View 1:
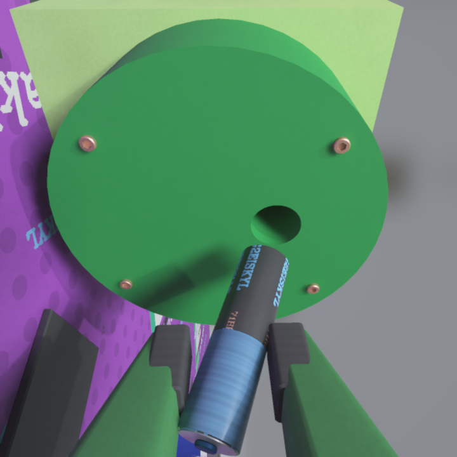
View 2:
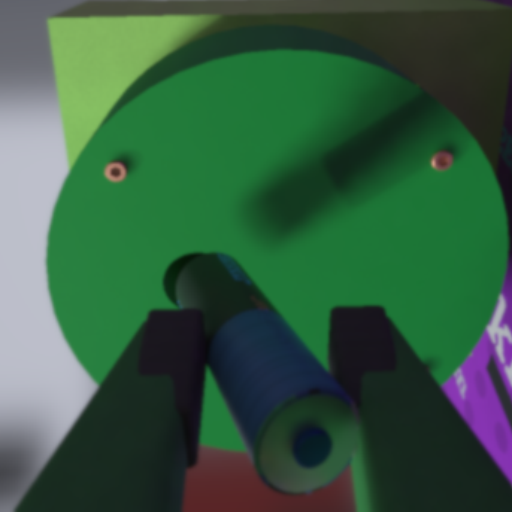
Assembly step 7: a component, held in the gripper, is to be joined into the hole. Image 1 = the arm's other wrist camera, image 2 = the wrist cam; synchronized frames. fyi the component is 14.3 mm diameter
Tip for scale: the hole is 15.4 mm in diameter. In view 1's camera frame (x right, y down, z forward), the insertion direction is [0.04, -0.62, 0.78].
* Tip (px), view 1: (265, 260)
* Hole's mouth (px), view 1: (275, 225)
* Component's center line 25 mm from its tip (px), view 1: (241, 335)
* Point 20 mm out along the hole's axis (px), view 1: (280, 272)
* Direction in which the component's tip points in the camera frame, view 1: [0.31, -0.71, 0.63]
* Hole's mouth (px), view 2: (198, 283)
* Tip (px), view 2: (211, 285)
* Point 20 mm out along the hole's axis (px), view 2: (192, 342)
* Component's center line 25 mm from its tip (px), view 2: (248, 345)
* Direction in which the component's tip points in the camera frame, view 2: [-0.33, -0.17, 0.93]
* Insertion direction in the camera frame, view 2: [-0.06, -0.35, 0.94]
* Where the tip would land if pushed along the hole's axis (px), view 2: (212, 260)
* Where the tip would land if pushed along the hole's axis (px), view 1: (264, 239)

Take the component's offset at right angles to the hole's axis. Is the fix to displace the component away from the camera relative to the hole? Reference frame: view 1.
No

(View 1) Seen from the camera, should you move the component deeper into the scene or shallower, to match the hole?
Shallower

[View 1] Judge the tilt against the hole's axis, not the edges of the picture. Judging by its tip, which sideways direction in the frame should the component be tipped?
Left

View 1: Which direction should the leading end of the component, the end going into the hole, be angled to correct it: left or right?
left

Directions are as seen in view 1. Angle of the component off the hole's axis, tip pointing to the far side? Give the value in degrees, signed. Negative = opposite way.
-7

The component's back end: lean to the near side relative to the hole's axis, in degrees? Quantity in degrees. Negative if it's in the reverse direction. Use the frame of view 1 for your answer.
-7

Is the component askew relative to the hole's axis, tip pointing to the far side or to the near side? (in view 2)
Far side

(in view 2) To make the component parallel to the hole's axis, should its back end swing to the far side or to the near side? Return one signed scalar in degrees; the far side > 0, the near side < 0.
11

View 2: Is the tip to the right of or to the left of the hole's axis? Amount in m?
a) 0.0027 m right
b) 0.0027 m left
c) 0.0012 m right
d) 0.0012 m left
a

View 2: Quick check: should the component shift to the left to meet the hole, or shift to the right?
It should shift to the left.

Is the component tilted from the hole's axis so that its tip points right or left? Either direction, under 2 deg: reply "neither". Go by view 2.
Left
